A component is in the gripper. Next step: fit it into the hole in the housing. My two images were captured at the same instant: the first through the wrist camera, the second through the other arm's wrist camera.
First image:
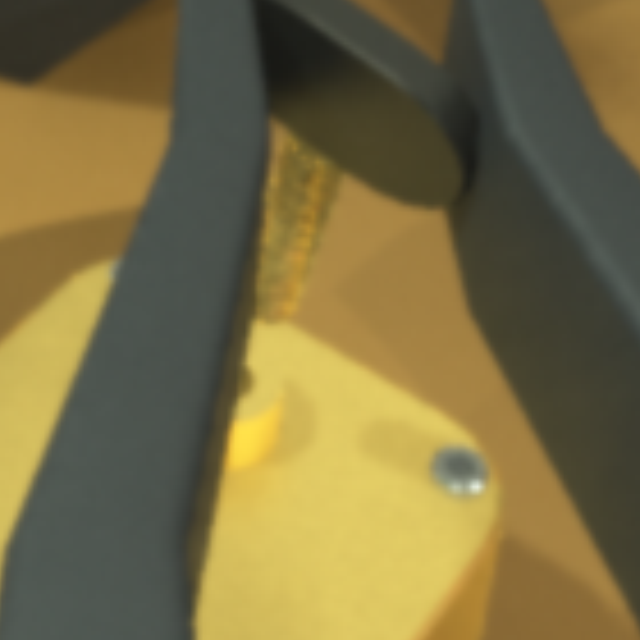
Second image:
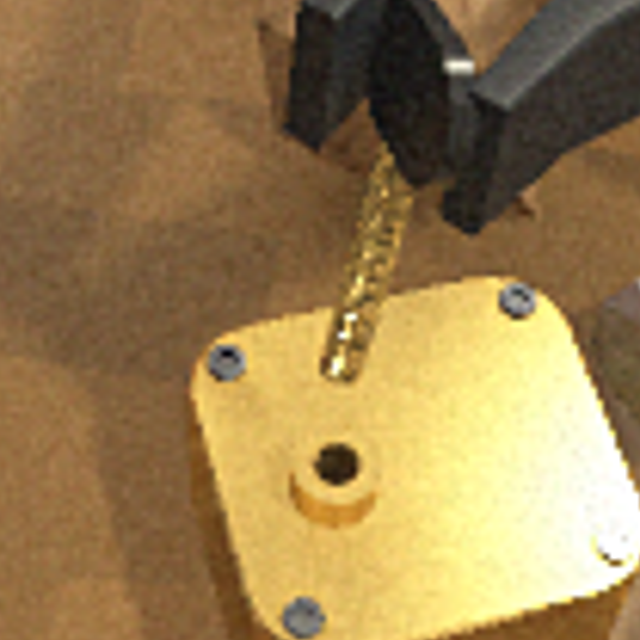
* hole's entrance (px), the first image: (223, 375)
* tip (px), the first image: (267, 297)
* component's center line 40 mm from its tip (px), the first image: (346, 64)
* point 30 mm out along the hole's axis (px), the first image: (242, 120)
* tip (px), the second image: (339, 372)
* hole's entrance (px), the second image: (336, 463)
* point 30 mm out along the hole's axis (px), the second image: (354, 321)
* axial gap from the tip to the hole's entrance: 13.2 mm
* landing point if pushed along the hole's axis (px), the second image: (332, 431)
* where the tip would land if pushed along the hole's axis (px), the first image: (258, 404)

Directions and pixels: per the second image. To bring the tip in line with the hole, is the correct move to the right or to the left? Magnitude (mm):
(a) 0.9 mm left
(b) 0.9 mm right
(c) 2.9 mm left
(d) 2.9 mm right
b

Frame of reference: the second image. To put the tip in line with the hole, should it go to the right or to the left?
right

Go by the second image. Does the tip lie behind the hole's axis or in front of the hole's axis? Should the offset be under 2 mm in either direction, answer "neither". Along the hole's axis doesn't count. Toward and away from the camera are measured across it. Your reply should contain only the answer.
behind

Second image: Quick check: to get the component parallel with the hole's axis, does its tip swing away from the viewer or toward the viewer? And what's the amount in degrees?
away, 19°

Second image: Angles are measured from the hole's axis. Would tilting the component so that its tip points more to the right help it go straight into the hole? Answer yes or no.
yes

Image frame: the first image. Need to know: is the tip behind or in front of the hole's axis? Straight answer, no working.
in front
